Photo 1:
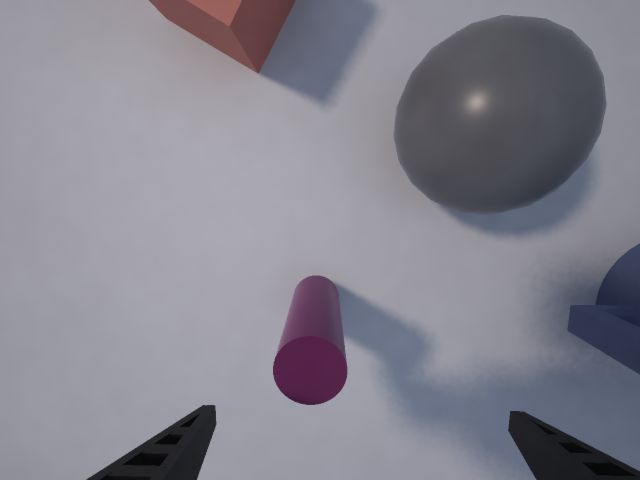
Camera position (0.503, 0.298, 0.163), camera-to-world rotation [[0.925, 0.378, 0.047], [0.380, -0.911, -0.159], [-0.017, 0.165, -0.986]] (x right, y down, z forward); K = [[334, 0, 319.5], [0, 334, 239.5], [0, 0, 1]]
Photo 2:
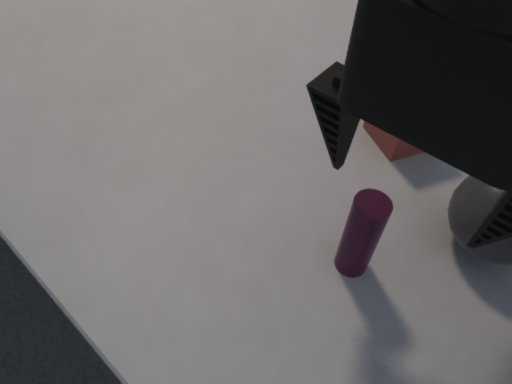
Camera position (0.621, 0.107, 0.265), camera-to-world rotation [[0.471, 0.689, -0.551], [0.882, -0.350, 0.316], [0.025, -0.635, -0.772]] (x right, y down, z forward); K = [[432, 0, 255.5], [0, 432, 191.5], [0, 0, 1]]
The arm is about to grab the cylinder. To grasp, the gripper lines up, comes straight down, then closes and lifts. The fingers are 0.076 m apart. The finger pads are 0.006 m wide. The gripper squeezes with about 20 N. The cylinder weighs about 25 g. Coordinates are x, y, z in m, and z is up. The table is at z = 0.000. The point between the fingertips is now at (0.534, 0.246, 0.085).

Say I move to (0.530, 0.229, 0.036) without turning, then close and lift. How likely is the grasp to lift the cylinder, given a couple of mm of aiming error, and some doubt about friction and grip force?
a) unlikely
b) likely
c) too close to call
a
